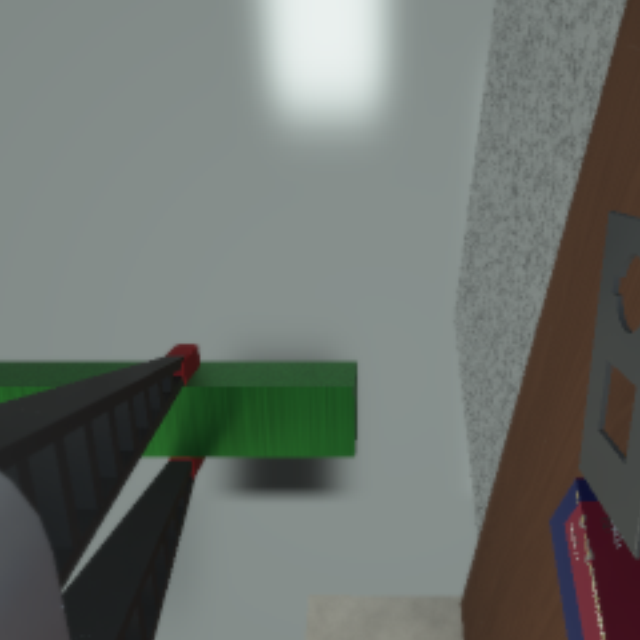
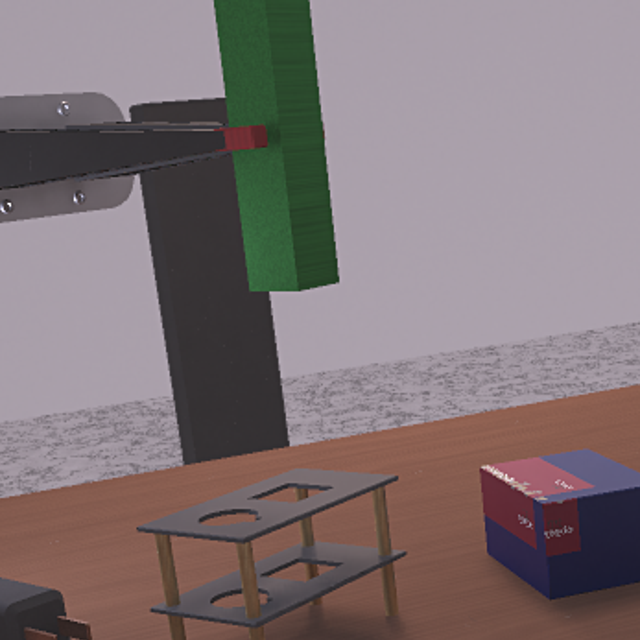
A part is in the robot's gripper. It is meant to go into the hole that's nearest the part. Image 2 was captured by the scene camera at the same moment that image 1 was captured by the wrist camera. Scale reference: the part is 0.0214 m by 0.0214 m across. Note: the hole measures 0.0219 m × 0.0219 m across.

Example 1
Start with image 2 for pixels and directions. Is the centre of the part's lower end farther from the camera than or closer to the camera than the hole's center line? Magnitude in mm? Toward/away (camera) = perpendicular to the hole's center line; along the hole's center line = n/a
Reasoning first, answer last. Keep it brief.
Image 2: tip at [295, 286], hole at [291, 492]
Image 1: tip at [356, 407], hole at [615, 410]
Let g be the gap along the axis, d the offset away from image 2's camera, and s the offset to the right in image 2
s ≈ 10.1 mm
In image 2 it looks 68.7 mm out along the axis: 0.97 g + 0.23 d = 68.7
In image 1 it looks -0.6 mm across the axis (down is positive): 0.94 d + 0.33 s = -0.6
Solving: g = 71.8 mm, d = -4.2 mm
Final answer: 4.2 mm closer
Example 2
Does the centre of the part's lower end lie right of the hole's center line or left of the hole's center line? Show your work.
Tip at [295, 286], hole at [291, 492]
Gap along the axis ≈ 71.7 mm
Pushed straight in, it lands at [320, 491]
Its miss has a component of 29.1 px right
Scale that way ≈ 2.87 px/mm
Offset = 29.1 / 2.87 = 10.1 mm
Final answer: Right
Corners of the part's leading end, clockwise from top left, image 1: [357, 361], [357, 426], [355, 457], [353, 386]
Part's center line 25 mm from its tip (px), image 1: [270, 407]
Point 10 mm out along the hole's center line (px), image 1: [579, 409]
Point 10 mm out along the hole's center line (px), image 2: [288, 465]
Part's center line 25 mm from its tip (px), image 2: [286, 211]
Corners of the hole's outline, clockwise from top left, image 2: [247, 498], [288, 482], [335, 486], [294, 502]
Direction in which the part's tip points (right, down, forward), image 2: [0.07, 0.95, 0.29]
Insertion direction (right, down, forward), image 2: [0.08, 0.95, 0.29]
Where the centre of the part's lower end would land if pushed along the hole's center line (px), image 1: [601, 407]
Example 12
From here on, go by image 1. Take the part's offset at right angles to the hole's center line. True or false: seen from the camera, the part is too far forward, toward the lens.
False
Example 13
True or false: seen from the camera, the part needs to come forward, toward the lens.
True
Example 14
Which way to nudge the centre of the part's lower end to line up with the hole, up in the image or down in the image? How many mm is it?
0.6 mm down
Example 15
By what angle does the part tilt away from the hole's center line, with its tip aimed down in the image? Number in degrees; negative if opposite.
0
